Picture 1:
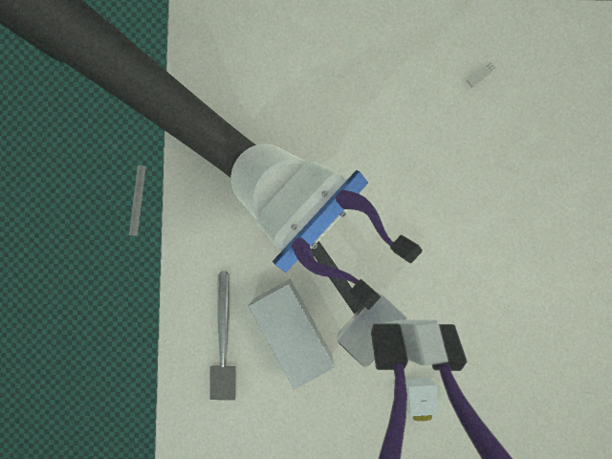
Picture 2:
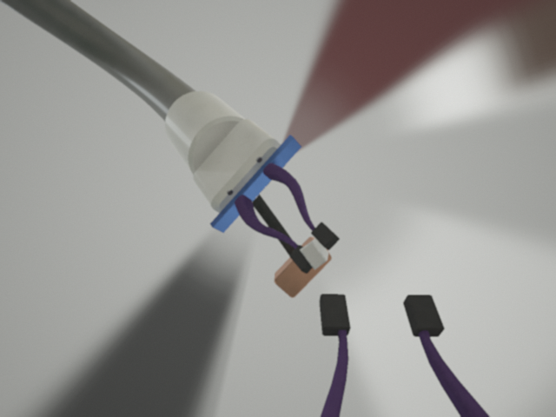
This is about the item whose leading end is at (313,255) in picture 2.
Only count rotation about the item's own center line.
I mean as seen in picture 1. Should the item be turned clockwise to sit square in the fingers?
Yes

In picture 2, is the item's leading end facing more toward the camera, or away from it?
Toward

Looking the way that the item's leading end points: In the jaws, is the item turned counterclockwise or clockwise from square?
Counterclockwise
